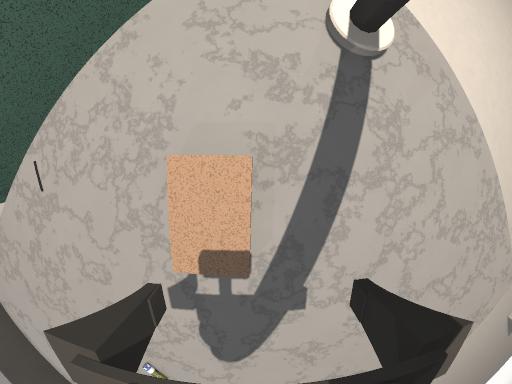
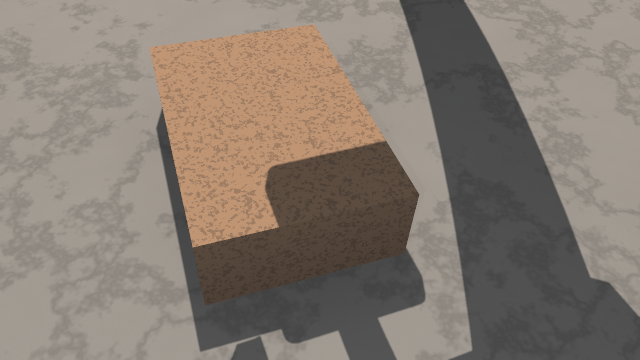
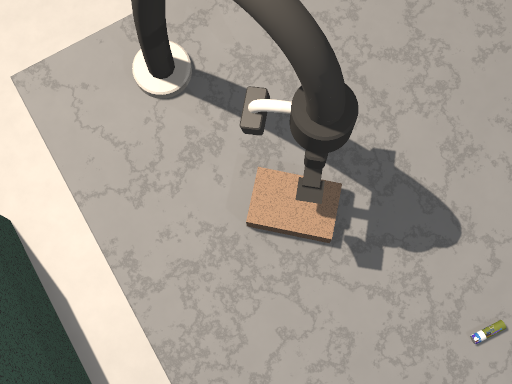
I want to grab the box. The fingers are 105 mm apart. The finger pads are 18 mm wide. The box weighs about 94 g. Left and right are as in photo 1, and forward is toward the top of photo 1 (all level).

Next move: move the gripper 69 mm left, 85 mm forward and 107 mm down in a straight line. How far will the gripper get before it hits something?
All the way
